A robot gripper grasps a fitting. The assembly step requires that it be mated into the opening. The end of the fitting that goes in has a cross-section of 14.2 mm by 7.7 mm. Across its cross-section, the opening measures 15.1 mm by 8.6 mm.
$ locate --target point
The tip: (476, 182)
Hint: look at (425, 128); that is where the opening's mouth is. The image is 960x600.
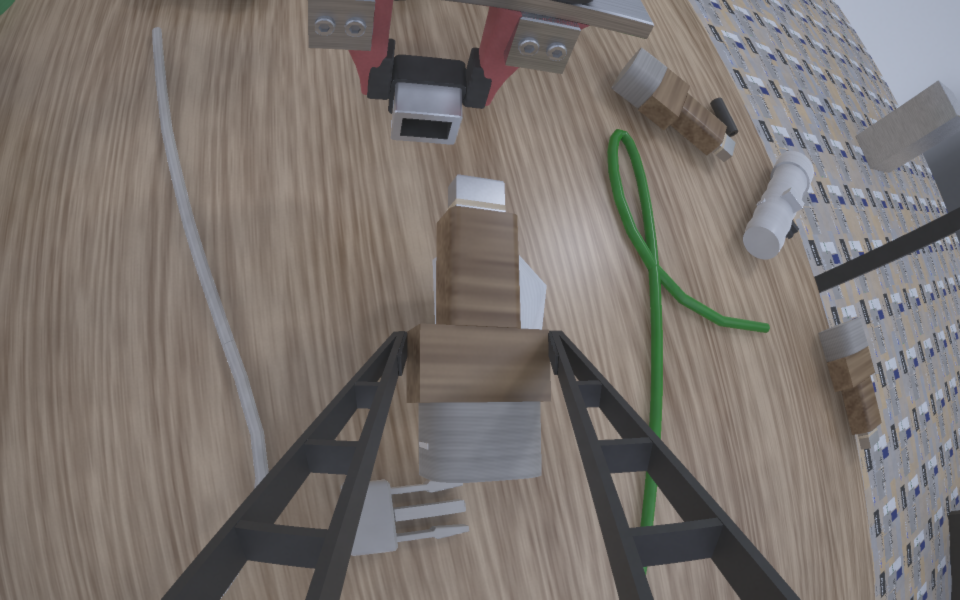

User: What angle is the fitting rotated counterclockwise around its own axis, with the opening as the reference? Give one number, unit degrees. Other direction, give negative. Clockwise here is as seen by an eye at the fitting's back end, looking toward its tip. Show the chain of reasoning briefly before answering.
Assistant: Across its tip, its midline runs from (453, 179) to (497, 186)
Matched to the opening, that would run from (452, 181) to (498, 184)
So it's rolled about 9° clockwise
Final answer: -9
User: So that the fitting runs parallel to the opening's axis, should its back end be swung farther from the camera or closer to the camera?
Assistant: Closer
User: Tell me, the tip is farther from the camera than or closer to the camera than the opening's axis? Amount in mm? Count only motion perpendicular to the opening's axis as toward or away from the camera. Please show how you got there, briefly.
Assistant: Tip at (476, 182), opening at (425, 128)
Gap along the axis ≈ 21.1 mm
Pushed straight in, it lands at (473, 126)
Its miss has a component of 1.5 px closer to the camera
Scale that way ≈ 2.07 px/mm
Offset = 1.5 / 2.07 = 0.7 mm
Final answer: Closer, 0.7 mm
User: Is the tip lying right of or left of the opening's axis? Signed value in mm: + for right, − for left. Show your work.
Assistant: Tip at (476, 182), opening at (425, 128)
Gap along the axis ≈ 21.1 mm
Pushed straight in, it lands at (473, 126)
Its miss has a component of 47.8 px right
Scale that way ≈ 3.27 px/mm
Offset = 47.8 / 3.27 = 14.6 mm
Final answer: 14.6
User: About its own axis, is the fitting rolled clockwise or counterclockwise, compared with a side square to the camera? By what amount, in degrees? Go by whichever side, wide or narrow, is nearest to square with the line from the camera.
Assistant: Clockwise, 21°
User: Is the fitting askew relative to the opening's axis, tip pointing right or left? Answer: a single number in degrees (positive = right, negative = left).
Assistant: 1
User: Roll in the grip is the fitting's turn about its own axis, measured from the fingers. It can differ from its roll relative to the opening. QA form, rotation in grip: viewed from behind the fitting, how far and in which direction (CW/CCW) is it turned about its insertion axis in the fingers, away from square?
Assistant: 21° CW
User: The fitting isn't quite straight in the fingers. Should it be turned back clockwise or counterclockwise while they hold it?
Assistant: It should be turned back counterclockwise, 21 degrees.
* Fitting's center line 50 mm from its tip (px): (478, 359)
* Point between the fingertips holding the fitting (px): (477, 340)
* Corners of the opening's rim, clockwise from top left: (402, 117), (452, 122), (447, 139), (399, 135)
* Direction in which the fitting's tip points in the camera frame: [-0.01, -0.98, 0.21]
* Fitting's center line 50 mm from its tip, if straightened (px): (483, 354)
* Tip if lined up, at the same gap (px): (424, 185)
